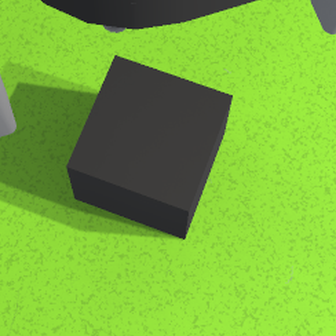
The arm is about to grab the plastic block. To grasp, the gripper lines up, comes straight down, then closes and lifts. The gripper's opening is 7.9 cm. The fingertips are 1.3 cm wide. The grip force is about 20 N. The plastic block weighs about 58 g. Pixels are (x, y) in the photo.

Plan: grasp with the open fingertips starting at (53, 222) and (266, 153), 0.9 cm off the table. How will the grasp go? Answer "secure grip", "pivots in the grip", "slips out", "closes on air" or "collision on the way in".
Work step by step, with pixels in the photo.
Way in: clear.
The fingers overlap it by 2.7 cm from their tips.
They meet a corner or a slope.
That's too steep for friction to hold.
Answer: slips out
